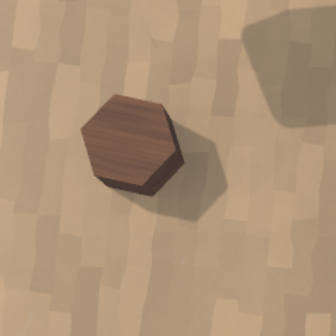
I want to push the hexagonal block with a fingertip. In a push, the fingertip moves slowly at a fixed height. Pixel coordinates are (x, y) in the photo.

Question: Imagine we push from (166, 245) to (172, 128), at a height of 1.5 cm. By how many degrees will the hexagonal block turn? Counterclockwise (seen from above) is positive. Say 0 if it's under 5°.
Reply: 55

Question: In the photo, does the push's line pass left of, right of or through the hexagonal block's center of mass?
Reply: Right of it

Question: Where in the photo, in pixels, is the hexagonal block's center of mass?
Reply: (134, 146)

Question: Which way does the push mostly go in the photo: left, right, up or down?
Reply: up
